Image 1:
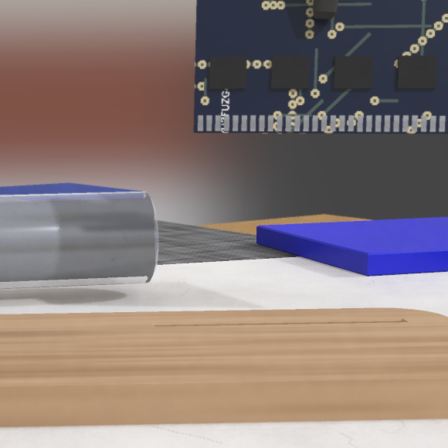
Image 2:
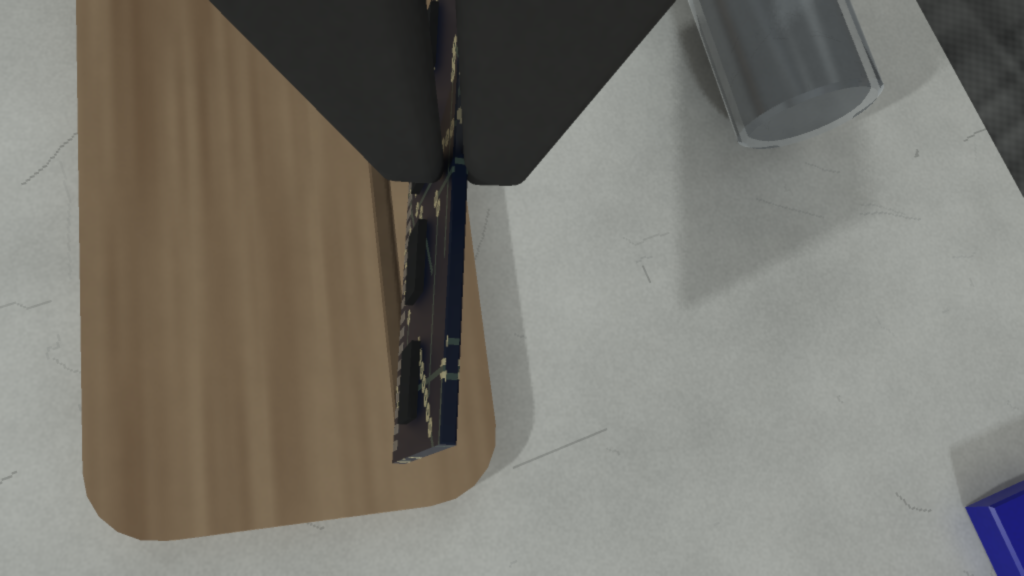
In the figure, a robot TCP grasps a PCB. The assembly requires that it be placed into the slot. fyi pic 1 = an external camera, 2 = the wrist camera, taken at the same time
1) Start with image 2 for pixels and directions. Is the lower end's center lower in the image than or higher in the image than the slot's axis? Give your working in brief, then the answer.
Lower end at [411, 242], slot at [391, 274]
Gap along the axis ≈ 44.3 mm
Pushed straight in, it lands at [394, 318]
Its miss has a component of 43.7 px down in the image
Scale that way ≈ 5.34 px/mm
Offset = 43.7 / 5.34 = 8.2 mm
Answer: lower

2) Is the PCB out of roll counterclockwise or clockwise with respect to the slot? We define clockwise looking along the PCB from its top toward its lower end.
clockwise

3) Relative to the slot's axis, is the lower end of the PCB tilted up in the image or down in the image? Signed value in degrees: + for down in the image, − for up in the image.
-1

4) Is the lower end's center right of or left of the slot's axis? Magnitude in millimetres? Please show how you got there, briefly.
Lower end at [411, 242], slot at [391, 274]
Gap along the axis ≈ 44.3 mm
Pushed straight in, it lands at [394, 318]
Its miss has a component of 4.7 px right
Scale that way ≈ 5.56 px/mm
Offset = 4.7 / 5.56 = 0.8 mm
Answer: right, 0.8 mm

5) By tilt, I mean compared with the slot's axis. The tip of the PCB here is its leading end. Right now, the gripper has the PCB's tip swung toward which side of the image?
Left

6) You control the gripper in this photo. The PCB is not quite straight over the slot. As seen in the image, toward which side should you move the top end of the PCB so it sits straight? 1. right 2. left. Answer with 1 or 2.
2
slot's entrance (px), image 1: [279, 322]
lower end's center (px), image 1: [319, 133]
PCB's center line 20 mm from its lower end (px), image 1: [322, 44]
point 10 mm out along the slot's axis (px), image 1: [280, 280]
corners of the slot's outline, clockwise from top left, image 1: [153, 323], [401, 318], [405, 321], [155, 326]
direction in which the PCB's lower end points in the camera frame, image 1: [-0.01, 1.00, 0.08]
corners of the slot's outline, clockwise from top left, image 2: [367, 126], [384, 125], [417, 436], [398, 438]
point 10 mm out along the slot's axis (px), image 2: [394, 258]
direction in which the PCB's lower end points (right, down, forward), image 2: [-0.26, 0.25, 0.93]
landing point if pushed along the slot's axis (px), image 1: [314, 322]
